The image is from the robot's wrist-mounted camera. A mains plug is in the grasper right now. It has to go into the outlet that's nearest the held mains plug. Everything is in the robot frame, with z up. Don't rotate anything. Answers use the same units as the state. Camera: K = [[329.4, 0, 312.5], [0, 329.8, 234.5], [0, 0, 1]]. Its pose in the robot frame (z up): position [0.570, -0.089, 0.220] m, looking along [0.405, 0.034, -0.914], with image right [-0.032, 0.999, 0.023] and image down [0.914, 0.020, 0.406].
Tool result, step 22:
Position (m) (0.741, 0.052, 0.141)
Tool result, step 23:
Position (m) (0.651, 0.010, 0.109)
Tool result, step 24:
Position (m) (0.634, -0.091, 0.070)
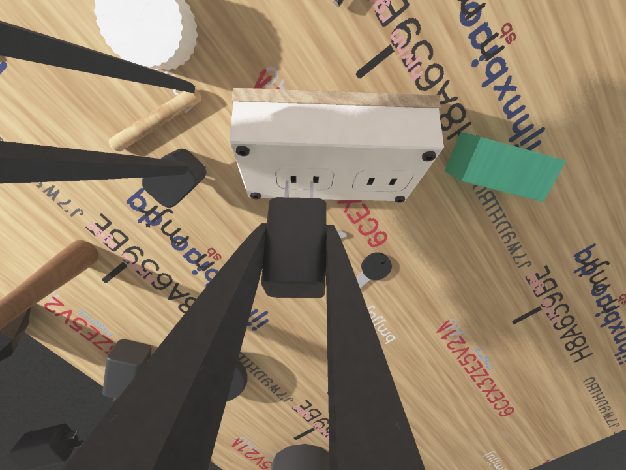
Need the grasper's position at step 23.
(0.651, 0.010, 0.109)
